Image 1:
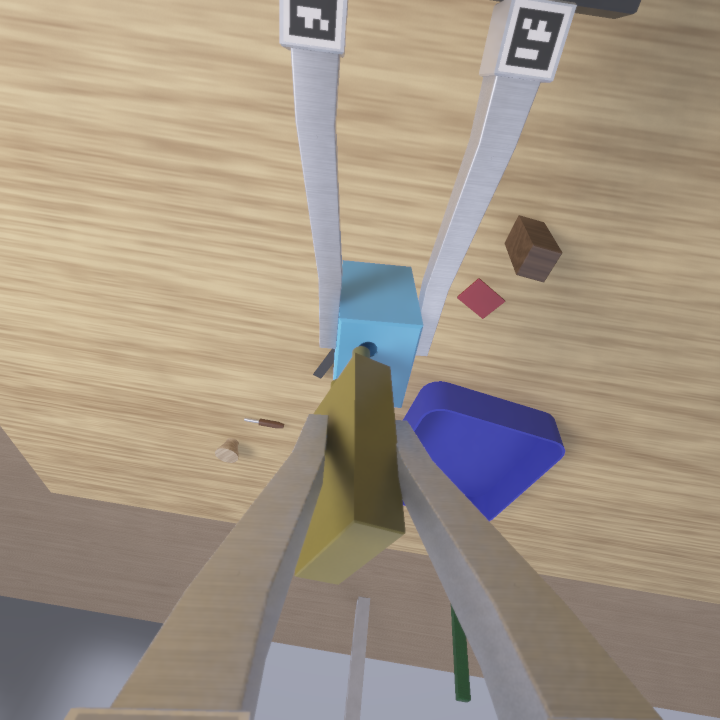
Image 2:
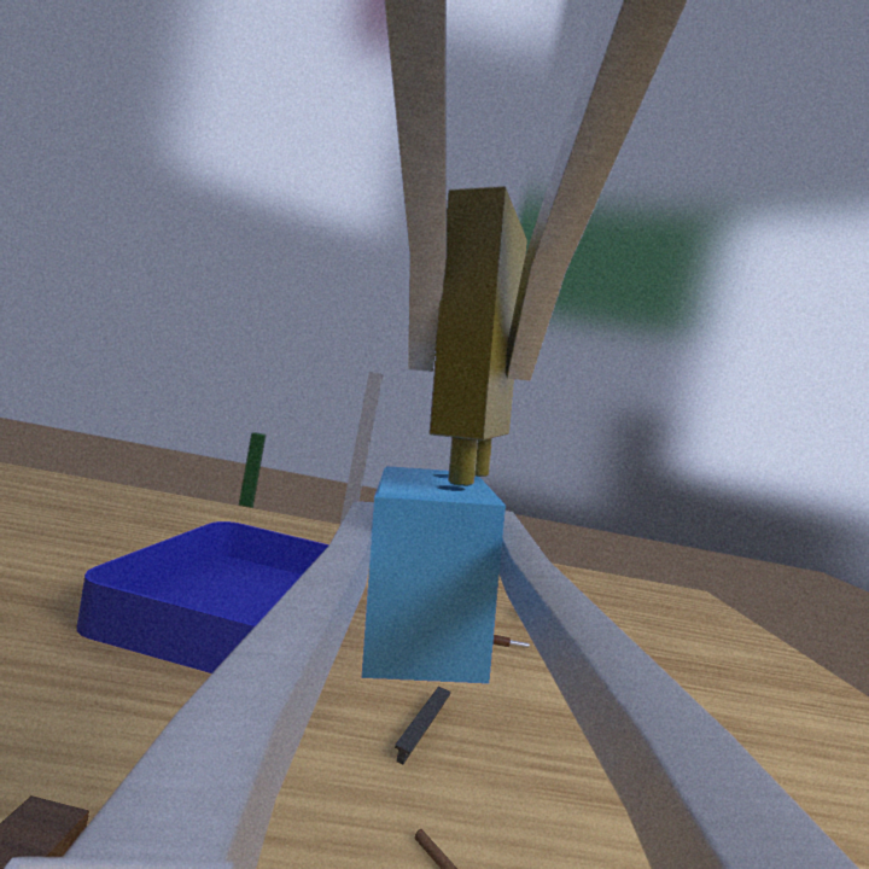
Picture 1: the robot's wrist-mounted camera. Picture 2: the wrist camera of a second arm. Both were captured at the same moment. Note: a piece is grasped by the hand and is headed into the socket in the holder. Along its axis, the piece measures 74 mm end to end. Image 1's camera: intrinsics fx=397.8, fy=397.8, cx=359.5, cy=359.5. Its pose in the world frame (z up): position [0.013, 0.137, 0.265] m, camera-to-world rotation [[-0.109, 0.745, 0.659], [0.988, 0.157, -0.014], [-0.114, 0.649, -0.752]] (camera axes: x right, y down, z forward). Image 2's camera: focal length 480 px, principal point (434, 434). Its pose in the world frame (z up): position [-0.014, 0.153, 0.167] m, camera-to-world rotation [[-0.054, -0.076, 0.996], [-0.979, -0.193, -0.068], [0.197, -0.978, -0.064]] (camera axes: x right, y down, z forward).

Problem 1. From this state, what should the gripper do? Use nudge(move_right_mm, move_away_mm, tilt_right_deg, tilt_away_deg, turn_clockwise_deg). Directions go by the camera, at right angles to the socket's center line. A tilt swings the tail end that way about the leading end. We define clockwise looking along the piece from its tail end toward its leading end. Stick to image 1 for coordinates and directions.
nudge(6.3, 0.8, 0, 0, -22)
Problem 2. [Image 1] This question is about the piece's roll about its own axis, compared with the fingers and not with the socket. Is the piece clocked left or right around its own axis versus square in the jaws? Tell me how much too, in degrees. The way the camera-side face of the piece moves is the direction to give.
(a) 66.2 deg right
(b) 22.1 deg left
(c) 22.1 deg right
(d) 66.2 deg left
c
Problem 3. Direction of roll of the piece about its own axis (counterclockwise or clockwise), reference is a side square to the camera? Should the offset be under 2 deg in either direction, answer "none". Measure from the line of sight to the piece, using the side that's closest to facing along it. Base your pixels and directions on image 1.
Clockwise
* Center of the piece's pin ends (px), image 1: (349, 368)
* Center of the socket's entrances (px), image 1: (365, 367)
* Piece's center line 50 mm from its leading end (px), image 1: (347, 478)
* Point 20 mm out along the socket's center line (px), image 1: (365, 404)
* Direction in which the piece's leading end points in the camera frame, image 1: [0.00, -0.66, 0.75]
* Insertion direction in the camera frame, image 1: [0.00, -0.66, 0.75]
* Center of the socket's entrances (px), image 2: (447, 481)
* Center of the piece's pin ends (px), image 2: (469, 479)
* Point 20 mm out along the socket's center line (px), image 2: (453, 412)
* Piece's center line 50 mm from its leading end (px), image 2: (484, 303)
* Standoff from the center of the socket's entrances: 1.2 mm
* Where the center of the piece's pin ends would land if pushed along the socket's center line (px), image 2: (469, 483)
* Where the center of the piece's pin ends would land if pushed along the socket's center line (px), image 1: (349, 366)
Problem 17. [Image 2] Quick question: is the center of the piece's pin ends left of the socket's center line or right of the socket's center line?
Right
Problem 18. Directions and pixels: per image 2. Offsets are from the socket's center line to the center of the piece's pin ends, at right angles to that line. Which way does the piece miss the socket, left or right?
right
